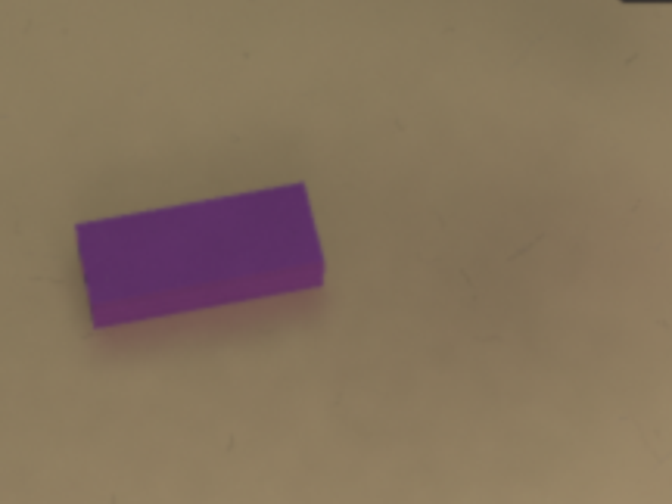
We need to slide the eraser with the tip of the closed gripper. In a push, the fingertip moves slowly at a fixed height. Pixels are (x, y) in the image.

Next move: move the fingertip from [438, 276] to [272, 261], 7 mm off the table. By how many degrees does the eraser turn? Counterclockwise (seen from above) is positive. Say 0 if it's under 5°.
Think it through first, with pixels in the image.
In the image, it goes mostly left.
The center of mass is at [199, 255].
The push's line passes through the center of mass.
Pushing left, through the center of mass, slides it with almost no turn.
Answer: 0
